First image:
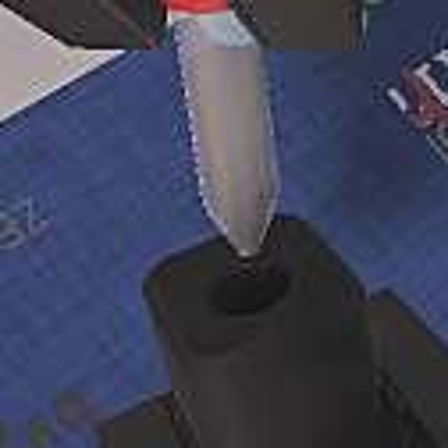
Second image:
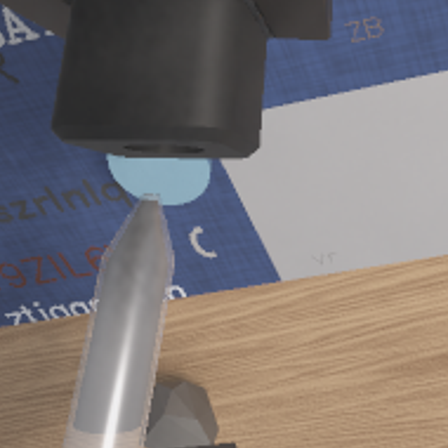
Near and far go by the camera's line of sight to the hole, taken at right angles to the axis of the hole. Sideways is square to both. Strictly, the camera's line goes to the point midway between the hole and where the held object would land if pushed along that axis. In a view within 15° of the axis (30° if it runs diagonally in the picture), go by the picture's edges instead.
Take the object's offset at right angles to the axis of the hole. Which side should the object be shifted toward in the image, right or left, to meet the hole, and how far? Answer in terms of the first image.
Left, 1 mm
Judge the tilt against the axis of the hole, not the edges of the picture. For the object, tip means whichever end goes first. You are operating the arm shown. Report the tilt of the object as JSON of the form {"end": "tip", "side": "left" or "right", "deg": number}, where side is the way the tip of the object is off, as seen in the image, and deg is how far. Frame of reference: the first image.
{"end": "tip", "side": "left", "deg": 4}
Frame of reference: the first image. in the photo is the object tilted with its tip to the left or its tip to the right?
left
